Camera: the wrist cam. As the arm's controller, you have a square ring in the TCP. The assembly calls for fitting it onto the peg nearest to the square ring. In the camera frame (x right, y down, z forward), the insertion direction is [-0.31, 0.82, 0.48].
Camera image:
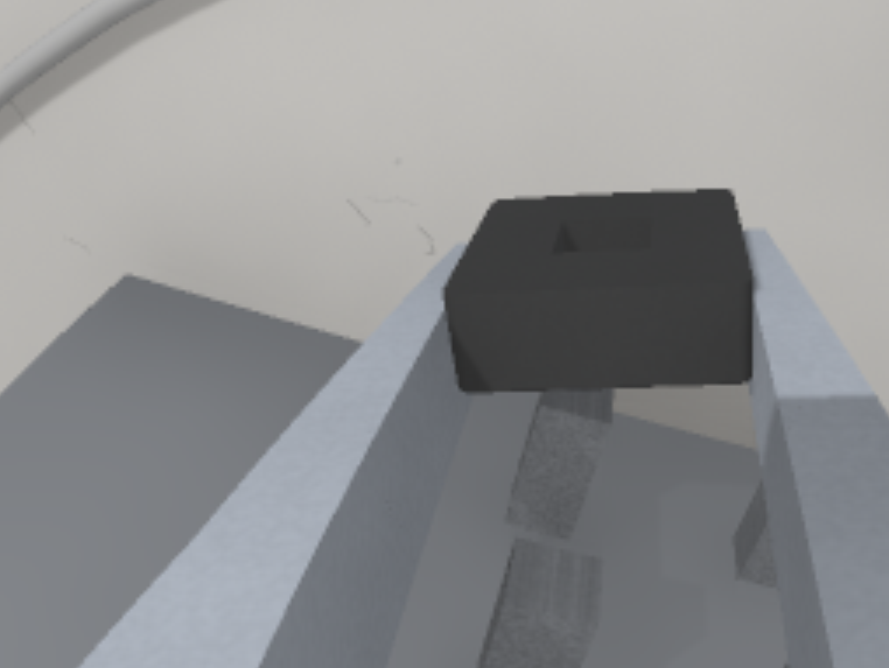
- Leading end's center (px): (610, 324)
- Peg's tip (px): (578, 395)
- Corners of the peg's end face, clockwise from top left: (547, 367), (614, 385), (611, 424), (540, 405)
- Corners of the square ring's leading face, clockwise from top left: (503, 279), (733, 270), (754, 385), (455, 395)
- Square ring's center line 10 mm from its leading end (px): (604, 237)
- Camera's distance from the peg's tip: 10.4 cm
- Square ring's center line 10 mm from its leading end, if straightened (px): (638, 243)
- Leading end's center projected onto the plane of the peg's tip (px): (582, 409)
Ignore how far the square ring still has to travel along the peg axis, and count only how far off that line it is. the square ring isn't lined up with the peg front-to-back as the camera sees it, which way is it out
forward, toward the camera
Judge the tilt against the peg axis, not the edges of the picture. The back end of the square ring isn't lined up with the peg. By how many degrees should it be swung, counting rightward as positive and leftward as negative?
+21°
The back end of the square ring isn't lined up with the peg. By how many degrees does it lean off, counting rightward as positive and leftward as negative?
-21°
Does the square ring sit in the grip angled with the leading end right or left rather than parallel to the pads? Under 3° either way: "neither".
neither
